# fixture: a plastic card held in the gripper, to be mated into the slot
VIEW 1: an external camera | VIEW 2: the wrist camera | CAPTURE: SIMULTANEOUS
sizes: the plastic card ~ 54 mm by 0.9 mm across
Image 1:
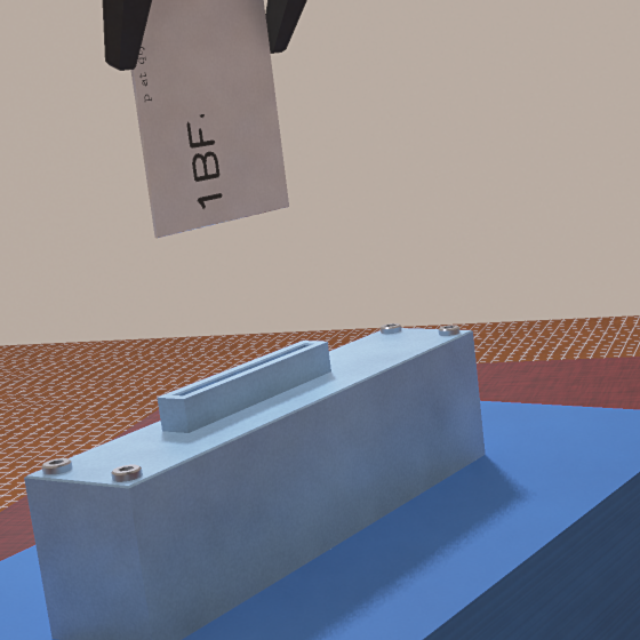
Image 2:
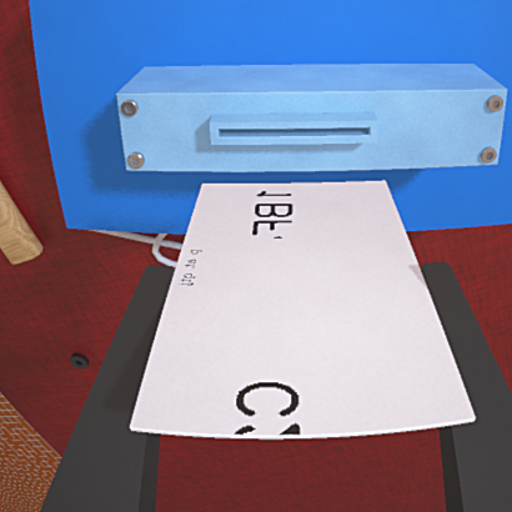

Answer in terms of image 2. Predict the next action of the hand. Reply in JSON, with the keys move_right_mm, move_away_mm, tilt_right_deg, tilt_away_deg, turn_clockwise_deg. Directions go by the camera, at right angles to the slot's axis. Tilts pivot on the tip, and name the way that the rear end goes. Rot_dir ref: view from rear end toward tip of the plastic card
{"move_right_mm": 0.2, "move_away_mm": 0.4, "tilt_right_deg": -1, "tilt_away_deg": 0, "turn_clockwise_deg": 0}
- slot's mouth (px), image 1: x=247, y=367
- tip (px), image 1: x=226, y=221
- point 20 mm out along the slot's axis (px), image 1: x=238, y=297
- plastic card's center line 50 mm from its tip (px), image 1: x=201, y=34
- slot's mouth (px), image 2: x=293, y=133
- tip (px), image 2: x=294, y=184
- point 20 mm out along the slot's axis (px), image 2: x=294, y=155
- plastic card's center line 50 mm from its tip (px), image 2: x=298, y=294
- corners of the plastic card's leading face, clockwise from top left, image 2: x=207, y=183, x=380, y=180, x=380, y=183, x=207, y=186
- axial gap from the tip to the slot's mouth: 41.0 mm
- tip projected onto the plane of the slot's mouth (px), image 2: x=293, y=132
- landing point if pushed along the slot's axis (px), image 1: x=246, y=367
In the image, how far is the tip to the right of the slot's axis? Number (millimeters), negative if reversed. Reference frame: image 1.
-0.4
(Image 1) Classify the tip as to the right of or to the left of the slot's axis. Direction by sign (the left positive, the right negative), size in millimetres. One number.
0.4
